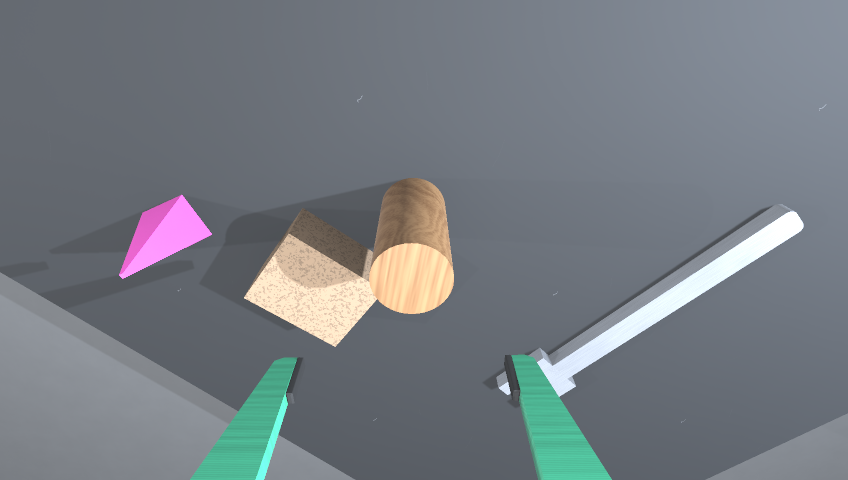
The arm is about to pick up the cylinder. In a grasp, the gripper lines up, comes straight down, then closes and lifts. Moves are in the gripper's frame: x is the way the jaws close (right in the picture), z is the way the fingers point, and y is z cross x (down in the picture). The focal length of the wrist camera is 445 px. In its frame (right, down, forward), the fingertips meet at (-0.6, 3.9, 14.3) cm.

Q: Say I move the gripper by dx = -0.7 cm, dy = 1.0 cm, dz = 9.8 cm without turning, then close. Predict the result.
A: It's held firmly, and lifts cleanly.

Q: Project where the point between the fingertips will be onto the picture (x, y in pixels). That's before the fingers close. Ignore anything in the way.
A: (397, 239)
